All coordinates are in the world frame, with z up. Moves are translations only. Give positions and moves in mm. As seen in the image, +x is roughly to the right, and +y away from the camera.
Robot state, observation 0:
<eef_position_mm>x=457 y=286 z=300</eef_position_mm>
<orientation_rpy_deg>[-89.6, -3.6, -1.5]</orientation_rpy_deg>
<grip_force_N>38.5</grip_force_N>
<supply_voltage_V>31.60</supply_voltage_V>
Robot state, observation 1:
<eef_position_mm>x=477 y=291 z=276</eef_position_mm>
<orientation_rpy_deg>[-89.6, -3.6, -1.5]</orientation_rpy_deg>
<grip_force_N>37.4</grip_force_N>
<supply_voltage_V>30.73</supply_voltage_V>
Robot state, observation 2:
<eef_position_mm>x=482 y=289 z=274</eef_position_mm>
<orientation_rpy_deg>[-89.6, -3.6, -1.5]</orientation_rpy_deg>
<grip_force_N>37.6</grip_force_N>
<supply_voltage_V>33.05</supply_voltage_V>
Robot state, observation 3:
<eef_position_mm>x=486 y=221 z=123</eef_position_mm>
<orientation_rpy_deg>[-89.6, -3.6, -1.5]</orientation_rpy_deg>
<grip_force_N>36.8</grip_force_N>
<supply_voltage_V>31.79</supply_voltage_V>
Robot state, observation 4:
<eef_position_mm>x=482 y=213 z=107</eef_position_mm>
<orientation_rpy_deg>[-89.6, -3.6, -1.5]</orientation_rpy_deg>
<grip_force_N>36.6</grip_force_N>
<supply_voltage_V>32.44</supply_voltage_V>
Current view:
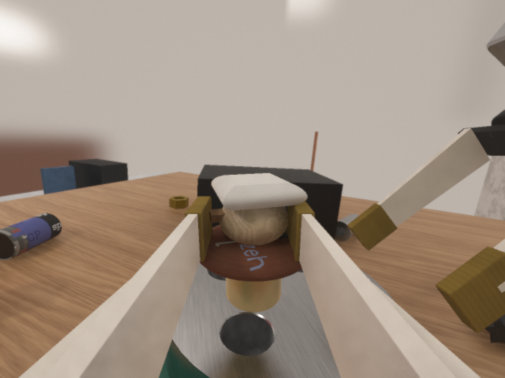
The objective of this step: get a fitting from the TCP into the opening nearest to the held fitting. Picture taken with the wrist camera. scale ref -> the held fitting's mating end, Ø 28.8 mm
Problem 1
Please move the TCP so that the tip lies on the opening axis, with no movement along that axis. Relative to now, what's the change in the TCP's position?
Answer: x=-2 y=-1 z=0

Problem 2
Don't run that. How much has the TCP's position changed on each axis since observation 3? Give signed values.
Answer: x=-4 y=-8 z=-16

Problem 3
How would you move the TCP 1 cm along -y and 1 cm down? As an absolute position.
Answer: x=482 y=203 z=97
